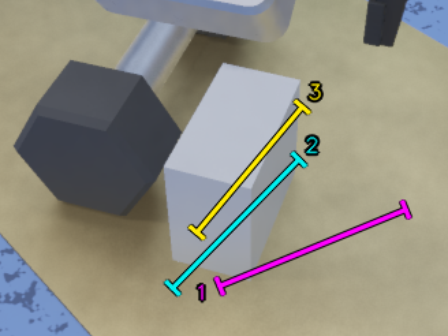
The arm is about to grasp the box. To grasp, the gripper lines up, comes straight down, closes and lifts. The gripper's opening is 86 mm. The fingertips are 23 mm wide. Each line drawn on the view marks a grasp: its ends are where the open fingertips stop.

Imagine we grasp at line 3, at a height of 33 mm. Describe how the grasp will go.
It's held firmly, and lifts cleanly.
